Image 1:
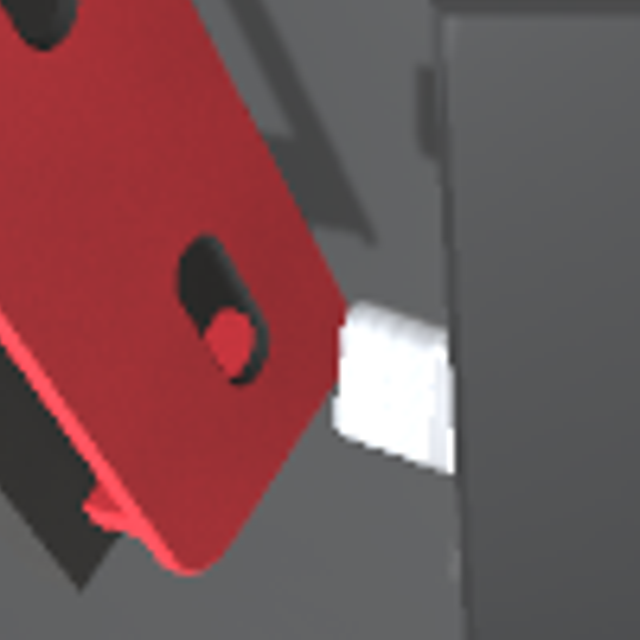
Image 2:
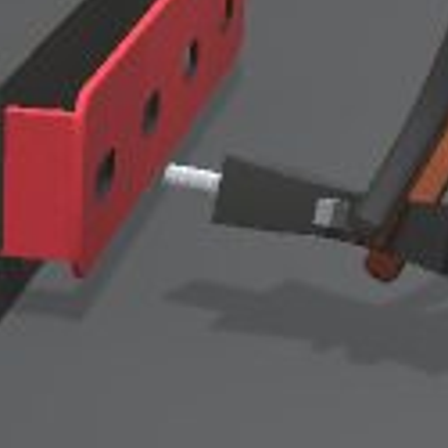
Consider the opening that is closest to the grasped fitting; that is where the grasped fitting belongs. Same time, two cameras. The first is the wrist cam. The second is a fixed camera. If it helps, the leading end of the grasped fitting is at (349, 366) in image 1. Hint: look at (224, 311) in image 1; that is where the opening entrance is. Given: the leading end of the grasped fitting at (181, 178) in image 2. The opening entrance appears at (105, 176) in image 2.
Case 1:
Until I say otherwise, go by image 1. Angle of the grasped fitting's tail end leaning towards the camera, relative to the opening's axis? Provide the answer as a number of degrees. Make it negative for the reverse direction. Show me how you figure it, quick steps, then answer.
If it were straight, the grasped fitting would be seen about 57° from end-on
It's seen about 73° from end-on
Its tail end leans 73 - 57 = 16° further from the camera, so its leading end points nearer to the camera
Answer: -16

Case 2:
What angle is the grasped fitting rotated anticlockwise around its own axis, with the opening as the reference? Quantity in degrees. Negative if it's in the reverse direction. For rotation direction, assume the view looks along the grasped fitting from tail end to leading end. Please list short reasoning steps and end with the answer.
Across its leading end, its midline runs from (344, 424) to (354, 305)
Matched to the opening, that would run from (354, 408) to (343, 321)
So it's rolled about 17° clockwise
Answer: -17

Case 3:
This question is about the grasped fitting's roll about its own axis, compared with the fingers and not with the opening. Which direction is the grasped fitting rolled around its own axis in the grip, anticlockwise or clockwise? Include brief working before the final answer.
Across its leading end, its midline runs from (344, 424) to (354, 305)
Square in the fingers, that would run from (336, 433) to (362, 297)
So it's rolled about 13° anticlockwise
Answer: anticlockwise

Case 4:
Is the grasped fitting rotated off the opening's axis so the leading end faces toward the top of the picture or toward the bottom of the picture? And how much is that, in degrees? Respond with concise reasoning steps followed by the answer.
Leading end at (349, 366)
10 mm back along its center line: (456, 404)
If it were straight, that would be at (448, 387)
The difference has a component of 14.5 px toward the bottom of the picture
At about 12.06 px/mm, that's 14.5 / 12.06 = 1.2 mm
Its tail end leans asin(1.2 / 10) = 7° that way, so its leading end points toward the top of the picture
Answer: up, 7°

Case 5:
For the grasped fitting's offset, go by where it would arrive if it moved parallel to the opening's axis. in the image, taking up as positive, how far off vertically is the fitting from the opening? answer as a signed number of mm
-2.3 mm

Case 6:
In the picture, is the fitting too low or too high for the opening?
It's too low in the picture.
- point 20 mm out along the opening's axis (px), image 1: (416, 352)
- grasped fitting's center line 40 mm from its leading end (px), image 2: (408, 228)
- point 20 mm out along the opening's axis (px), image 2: (225, 186)
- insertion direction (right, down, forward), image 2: [-0.98, -0.06, 0.21]
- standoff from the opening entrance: 13.1 mm
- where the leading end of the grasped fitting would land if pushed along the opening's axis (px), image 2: (102, 171)
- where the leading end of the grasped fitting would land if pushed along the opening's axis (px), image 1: (225, 339)
